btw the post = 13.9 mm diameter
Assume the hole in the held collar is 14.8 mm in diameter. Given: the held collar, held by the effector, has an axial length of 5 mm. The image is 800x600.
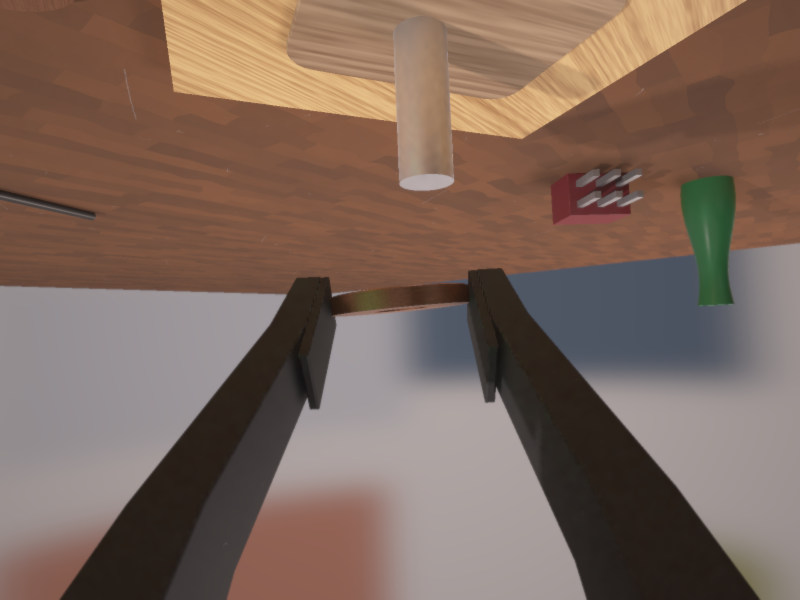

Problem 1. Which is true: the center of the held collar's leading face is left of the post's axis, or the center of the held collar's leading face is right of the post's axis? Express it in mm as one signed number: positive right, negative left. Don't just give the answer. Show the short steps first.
Leading end at (399, 291), post at (426, 182)
Gap along the axis ≈ 26.7 mm
Pushed straight on, it lands at (395, 198)
Its miss has a component of 32.1 px left
Scale that way ≈ 3.71 px/mm
Offset = 32.1 / 3.71 = 8.7 mm
Final answer: -8.7
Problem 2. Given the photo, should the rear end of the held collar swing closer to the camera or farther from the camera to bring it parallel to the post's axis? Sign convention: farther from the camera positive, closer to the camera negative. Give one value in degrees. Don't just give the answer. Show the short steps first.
If it were straight, the held collar would be seen about 86° from end-on
It's seen about 86° from end-on
Its rear end leans 86 - 86 = 0°
Final answer: 0
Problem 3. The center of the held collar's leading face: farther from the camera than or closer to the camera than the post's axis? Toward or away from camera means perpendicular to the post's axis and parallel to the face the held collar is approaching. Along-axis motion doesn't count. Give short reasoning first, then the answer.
Leading end at (399, 291), post at (426, 182)
Gap along the axis ≈ 26.7 mm
Pushed straight on, it lands at (395, 198)
Its miss has a component of 14.0 px farther from the camera
Scale that way ≈ 1.05 px/mm
Offset = 14.0 / 1.05 = 13.3 mm
Final answer: farther
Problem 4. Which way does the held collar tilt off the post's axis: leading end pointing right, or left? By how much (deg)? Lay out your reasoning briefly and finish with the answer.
Leading end at (399, 291)
10 mm back along its center line: (402, 327)
If it were straight, that would be at (400, 327)
The difference has a component of 2.0 px right
At about 3.57 px/mm, that's 2.0 / 3.57 = 0.6 mm
Its rear end leans asin(0.6 / 10) = 3° that way, so its leading end points left
Final answer: 3 degrees left
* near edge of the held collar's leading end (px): (396, 286)
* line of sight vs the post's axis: 73 degrees
